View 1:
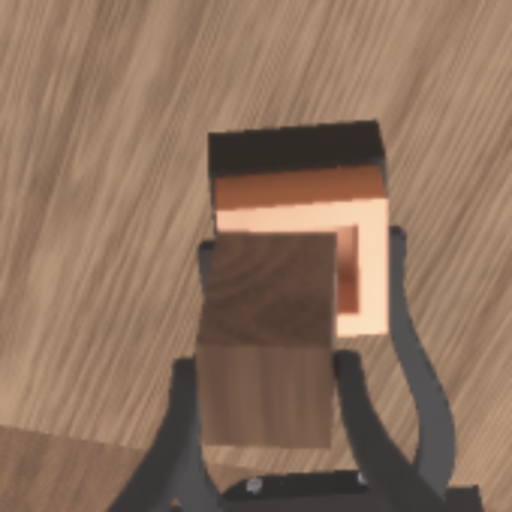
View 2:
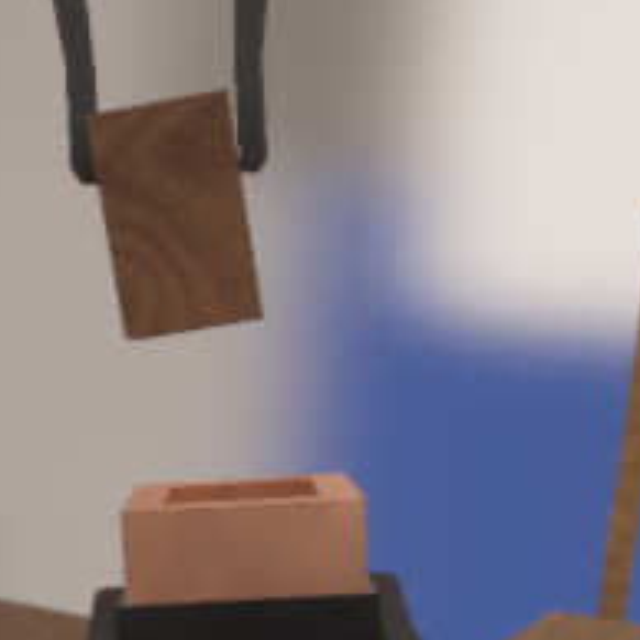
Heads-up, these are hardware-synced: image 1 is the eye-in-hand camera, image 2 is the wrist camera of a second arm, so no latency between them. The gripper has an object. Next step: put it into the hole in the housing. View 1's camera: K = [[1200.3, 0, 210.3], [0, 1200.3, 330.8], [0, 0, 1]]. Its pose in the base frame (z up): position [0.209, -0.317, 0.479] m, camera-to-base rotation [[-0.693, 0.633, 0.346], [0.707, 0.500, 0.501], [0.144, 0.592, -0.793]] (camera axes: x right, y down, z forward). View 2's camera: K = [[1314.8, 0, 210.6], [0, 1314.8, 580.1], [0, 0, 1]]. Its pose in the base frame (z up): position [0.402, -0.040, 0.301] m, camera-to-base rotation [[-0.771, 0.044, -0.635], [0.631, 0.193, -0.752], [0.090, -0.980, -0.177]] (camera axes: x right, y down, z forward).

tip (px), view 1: [278, 280]
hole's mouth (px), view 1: [304, 274]
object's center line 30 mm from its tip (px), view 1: [265, 387]
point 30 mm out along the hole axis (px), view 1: [314, 368]
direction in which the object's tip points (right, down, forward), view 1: [0.11, -0.61, 0.79]
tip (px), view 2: [197, 328]
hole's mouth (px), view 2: [240, 491]
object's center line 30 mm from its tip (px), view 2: [164, 133]
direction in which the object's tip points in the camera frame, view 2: [0.17, 0.97, 0.16]
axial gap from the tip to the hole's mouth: 24.3 mm
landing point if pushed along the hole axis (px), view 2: [206, 481]
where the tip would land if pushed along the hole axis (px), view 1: [273, 209]

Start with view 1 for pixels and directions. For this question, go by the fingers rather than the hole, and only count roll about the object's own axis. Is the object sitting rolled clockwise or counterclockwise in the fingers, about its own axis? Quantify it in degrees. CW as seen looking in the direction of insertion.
0°

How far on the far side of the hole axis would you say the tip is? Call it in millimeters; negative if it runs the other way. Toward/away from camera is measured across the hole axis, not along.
-16.4

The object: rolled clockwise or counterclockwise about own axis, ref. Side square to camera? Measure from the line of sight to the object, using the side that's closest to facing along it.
counterclockwise

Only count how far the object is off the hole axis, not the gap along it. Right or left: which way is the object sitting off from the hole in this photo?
left

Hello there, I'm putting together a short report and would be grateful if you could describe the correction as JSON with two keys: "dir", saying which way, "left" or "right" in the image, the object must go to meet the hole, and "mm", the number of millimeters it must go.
{"dir": "right", "mm": 5.0}

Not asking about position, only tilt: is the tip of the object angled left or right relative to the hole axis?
right

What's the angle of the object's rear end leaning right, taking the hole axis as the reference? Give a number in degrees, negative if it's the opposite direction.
-6
